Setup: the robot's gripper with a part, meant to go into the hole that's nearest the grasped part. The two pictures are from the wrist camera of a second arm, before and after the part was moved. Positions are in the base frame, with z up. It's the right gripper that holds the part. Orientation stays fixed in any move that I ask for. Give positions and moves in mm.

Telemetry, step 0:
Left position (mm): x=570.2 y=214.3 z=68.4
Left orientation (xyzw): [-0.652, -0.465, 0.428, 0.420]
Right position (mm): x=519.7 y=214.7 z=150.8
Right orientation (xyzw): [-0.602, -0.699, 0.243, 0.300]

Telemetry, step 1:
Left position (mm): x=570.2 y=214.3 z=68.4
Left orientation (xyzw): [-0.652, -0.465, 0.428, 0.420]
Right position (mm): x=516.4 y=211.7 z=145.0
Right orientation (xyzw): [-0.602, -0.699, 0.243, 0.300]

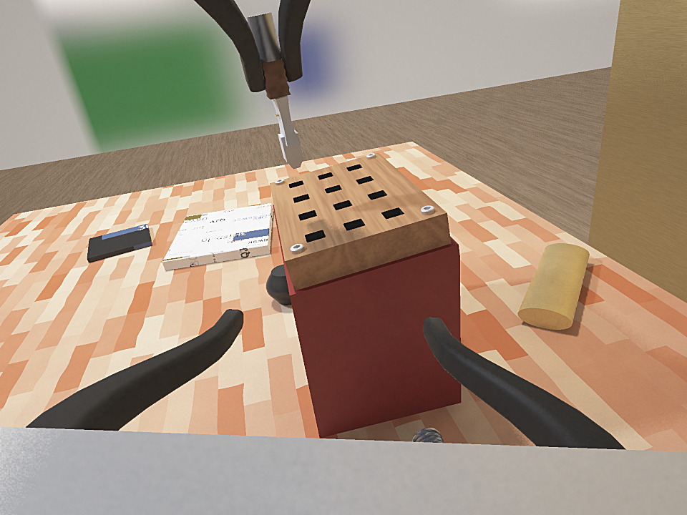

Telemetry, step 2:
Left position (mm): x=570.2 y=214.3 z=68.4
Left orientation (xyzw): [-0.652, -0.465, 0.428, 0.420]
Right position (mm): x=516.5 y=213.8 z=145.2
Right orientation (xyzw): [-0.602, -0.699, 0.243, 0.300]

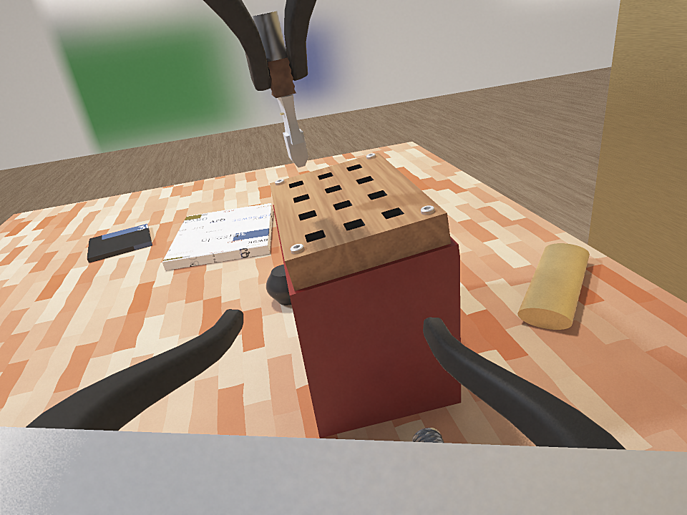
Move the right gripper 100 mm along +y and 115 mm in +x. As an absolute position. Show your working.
Now at x=516.5 y=213.8 z=145.2
Move by x=115.0 y=100.0 z=0.0
x: 516.5 + 115.0 = 631.5
y: 213.8 + 100.0 = 313.8
z: 145.2 + 0.0 = 145.2
So: x=631.5 y=313.8 z=145.2
